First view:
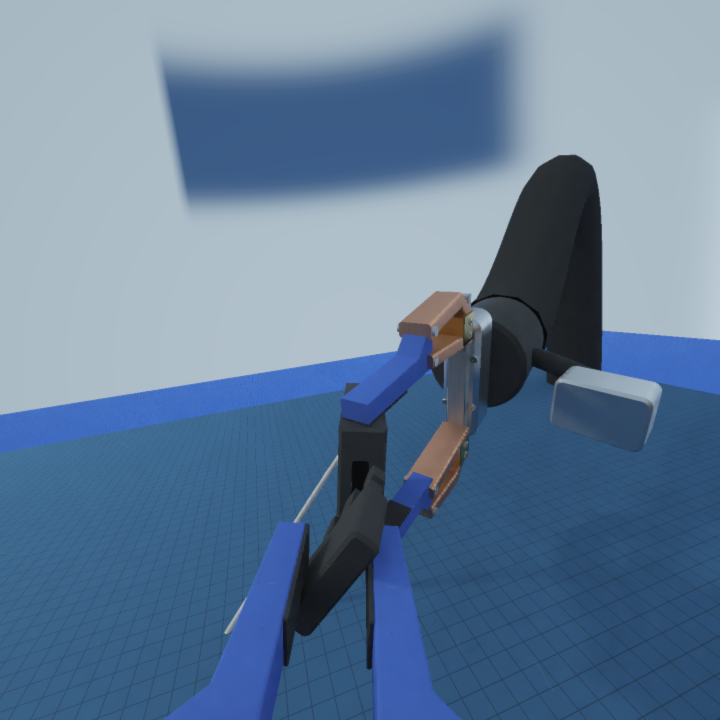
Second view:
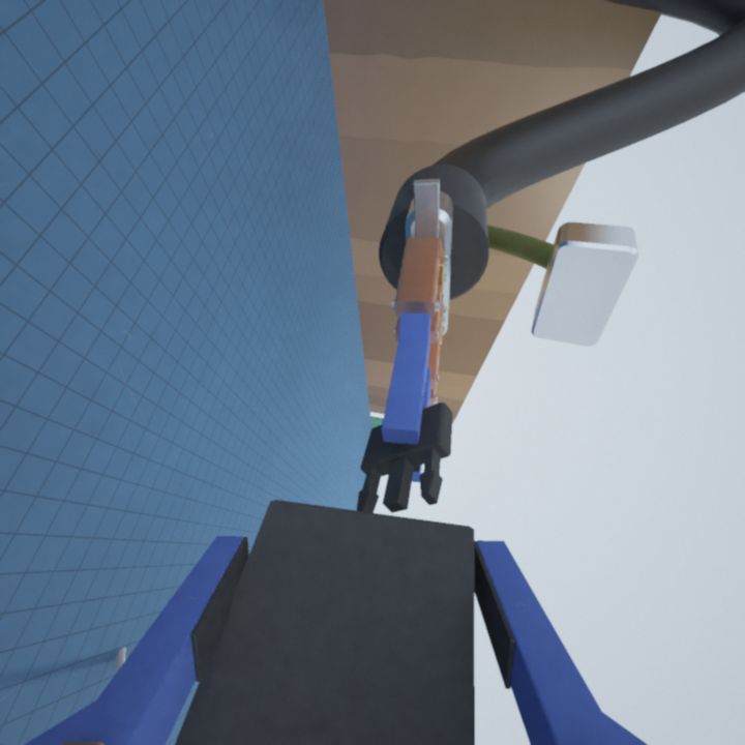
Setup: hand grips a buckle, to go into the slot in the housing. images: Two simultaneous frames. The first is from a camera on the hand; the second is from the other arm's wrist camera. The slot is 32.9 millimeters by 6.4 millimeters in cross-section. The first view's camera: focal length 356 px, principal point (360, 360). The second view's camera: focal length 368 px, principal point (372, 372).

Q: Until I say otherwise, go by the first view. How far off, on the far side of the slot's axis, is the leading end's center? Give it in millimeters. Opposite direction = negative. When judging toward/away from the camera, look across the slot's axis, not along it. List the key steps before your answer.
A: The first view: leading end at (357, 498), slot at (359, 500)
The second view: leading end at (394, 507), slot at (375, 524)
Let g be the gap along the axis, d the offset away from the first view's camera, and s the offset to the right in the first view
s ≈ -0.6 mm
In the first view it looks -0.9 mm out along the axis: 0.55 g + 0.84 d = -0.9
In the second view it looks 6.0 mm out along the axis: 0.93 g - 0.06 d + 0.35 s = 6.0
Solving: g = 6.3 mm, d = -5.2 mm
Answer: -5.2
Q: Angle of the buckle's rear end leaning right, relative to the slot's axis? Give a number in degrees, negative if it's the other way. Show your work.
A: Leading end at (357, 498)
30 mm back along its center line: (338, 559)
If it were straight, that would be at (356, 561)
The difference has a component of 18.2 px left
At about 3.61 px/mm, that's 18.2 / 3.61 = 5.0 mm
Its rear end leans asin(5.0 / 30) = 10° that way, so its leading end points right
Answer: -10
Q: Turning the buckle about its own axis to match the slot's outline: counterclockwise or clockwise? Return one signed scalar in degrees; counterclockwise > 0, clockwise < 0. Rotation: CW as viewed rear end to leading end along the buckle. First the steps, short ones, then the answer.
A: Across its leading end, its midline runs from (351, 493) to (363, 502)
Matched to the slot, that would run from (350, 497) to (365, 499)
So it's rolled about 31° clockwise
Answer: 31
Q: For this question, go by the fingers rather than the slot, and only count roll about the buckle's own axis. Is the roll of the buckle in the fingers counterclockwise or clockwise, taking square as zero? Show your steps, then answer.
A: Across its leading end, its midline runs from (351, 493) to (363, 502)
Square in the fingers, that would run from (350, 497) to (365, 499)
So it's rolled about 31° clockwise
Answer: clockwise
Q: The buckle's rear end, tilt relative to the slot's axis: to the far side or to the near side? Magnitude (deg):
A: 0 deg
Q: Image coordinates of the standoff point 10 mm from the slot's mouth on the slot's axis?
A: (358, 517)
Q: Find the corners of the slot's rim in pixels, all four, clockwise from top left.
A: (351, 460), (369, 461), (365, 539), (349, 538)
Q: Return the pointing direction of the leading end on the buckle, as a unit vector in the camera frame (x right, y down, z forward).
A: [0.17, -0.19, 0.97]
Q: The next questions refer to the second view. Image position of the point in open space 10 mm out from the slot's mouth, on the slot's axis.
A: (380, 494)
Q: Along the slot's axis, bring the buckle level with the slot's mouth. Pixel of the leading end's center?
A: (391, 527)
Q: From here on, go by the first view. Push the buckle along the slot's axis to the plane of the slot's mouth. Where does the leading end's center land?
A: (357, 488)
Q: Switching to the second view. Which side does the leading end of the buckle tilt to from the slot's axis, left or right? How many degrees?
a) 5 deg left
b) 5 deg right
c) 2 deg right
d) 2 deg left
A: d
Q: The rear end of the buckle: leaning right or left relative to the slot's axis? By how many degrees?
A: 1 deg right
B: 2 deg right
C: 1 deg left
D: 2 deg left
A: B
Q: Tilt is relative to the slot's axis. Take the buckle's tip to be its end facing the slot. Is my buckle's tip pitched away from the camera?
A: No.
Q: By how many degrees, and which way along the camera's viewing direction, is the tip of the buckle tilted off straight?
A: 10° toward the camera
